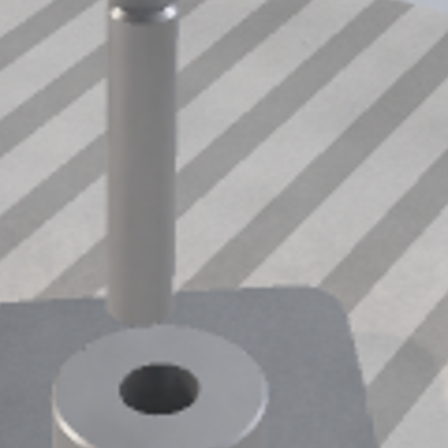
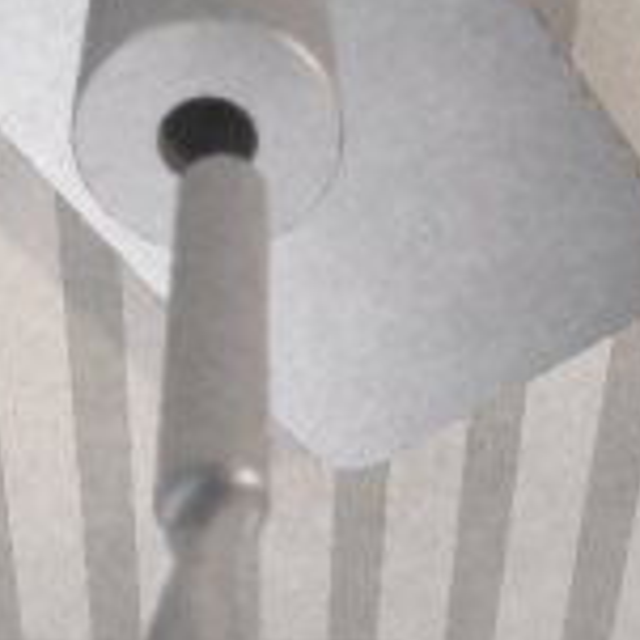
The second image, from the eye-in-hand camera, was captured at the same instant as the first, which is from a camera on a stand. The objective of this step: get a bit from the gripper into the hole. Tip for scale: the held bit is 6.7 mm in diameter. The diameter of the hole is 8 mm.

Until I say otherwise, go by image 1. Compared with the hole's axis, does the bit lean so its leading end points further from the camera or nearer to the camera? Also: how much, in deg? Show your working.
Leading end at [139, 310]
30 mm back along its center line: [142, 37]
If it were straight, that would be at [135, 37]
The difference has a component of 0.2 px nearer to the camera
At about 5.22 px/mm, that's 0.2 / 5.22 = 0.0 mm
Its back end leans asin(0.0 / 30) = 0° that way
=> 0 degrees
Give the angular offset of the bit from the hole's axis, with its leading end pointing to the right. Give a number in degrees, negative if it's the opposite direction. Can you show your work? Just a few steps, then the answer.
Leading end at [139, 310]
30 mm back along its center line: [142, 37]
If it were straight, that would be at [135, 37]
The difference has a component of 6.9 px to the right
At about 10.75 px/mm, that's 6.9 / 10.75 = 0.6 mm
Its back end leans asin(0.6 / 30) = 1° that way, so its leading end points to the left
=> -1
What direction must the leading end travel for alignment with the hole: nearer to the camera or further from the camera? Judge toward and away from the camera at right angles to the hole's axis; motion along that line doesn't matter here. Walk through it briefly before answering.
Image 1: leading end at [139, 310], hole at [159, 389]
Image 2: leading end at [222, 189], hole at [207, 141]
Let g be the gap along the axis, d the offset away from image 1's camera, and s the offset to the right in image 1
s ≈ -1.8 mm
In image 1 it looks 7.3 mm out along the axis: 0.79 g + 0.61 d = 7.3
In image 2 it looks 1.1 mm across the axis (right is positive): 0.58 d - 0.82 s = 1.1
Solving: g = 9.7 mm, d = -0.6 mm
=> further
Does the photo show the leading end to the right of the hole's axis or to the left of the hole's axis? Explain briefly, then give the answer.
Leading end at [139, 310], hole at [159, 389]
Gap along the axis ≈ 9.7 mm
Pushed straight in, it lands at [141, 393]
Its miss has a component of 18.4 px to the left
Scale that way ≈ 10.07 px/mm
Offset = 18.4 / 10.07 = 1.8 mm
=> left
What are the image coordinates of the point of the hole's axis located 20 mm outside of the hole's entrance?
[157, 216]
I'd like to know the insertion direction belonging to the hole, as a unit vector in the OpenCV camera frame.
[0.00, 0.94, 0.33]
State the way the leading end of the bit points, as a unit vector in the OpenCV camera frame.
[-0.02, 0.94, 0.33]
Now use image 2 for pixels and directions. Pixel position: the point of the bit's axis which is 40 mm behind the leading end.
[208, 595]
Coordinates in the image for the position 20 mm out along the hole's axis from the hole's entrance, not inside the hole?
[205, 288]
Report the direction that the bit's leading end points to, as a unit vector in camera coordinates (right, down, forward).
[0.00, -0.60, 0.80]
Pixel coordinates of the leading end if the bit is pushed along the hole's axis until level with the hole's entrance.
[222, 123]
